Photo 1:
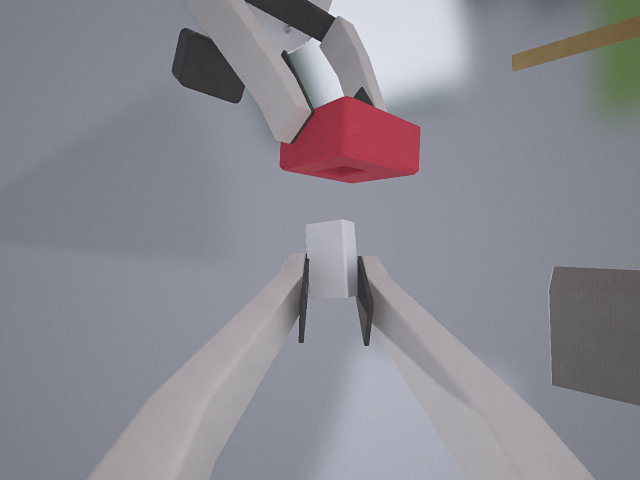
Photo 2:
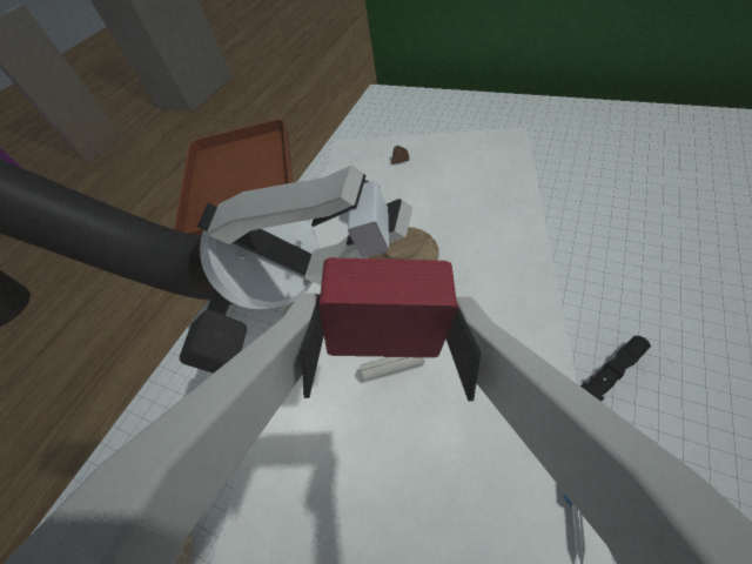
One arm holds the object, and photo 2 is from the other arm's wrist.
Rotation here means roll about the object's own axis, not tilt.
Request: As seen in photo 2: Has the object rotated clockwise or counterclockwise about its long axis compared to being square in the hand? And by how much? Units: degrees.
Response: clockwise, 28.7 deg
